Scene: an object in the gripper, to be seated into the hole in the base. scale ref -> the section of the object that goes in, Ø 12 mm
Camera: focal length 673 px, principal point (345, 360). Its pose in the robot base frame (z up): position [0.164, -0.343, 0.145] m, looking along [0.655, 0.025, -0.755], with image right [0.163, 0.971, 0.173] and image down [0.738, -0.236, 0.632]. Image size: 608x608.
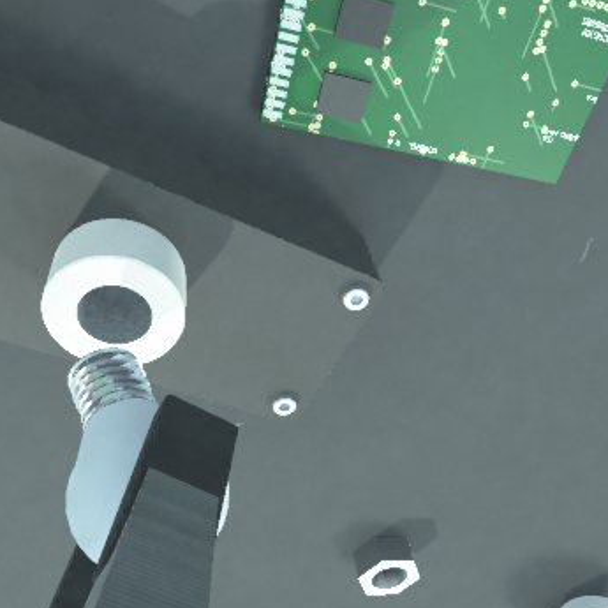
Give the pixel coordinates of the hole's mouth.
(115, 315)
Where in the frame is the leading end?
(104, 371)
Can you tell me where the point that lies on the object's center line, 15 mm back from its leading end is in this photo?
(129, 439)
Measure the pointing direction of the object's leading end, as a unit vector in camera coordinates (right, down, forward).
[-0.46, -0.70, 0.56]
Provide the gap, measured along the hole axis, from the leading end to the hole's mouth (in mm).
10 mm
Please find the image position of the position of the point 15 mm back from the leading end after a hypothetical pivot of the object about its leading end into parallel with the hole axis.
(94, 435)
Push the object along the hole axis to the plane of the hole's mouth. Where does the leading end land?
(109, 335)
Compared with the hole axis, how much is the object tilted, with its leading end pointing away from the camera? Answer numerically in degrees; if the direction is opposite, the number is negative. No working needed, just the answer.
-4
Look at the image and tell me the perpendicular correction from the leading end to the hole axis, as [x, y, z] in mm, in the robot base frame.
[-3.9, 2.5, 0.0]
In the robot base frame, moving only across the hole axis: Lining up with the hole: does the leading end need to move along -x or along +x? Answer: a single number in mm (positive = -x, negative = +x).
4
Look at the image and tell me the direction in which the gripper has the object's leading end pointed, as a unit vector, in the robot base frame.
[-0.22, -0.27, -0.94]
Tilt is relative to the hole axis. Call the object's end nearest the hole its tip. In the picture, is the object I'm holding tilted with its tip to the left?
Yes
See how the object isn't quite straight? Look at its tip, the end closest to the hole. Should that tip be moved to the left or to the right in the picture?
Right
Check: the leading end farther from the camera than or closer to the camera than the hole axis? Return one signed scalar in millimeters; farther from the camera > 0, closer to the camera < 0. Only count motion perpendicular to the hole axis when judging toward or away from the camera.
5
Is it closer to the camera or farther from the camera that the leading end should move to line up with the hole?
closer
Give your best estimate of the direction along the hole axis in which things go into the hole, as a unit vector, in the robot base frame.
[0.00, 0.00, -1.00]
